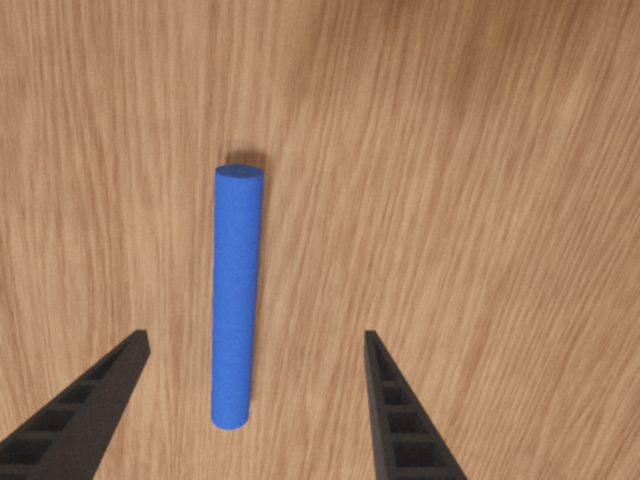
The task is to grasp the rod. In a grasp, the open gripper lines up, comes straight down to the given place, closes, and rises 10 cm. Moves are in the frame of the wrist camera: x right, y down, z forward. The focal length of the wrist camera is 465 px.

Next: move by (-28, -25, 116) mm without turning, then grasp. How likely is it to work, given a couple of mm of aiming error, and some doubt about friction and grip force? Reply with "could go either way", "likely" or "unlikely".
unlikely

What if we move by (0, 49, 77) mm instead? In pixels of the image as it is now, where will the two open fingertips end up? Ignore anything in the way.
(208, 408) and (348, 409)

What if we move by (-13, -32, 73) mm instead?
(179, 238) and (322, 238)

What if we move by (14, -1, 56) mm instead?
(228, 311) and (383, 311)

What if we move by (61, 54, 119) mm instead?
(334, 390) and (452, 391)

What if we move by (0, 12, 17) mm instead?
(166, 366) and (359, 367)

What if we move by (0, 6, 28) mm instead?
(176, 341) and (356, 341)

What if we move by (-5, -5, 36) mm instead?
(168, 307) and (341, 307)
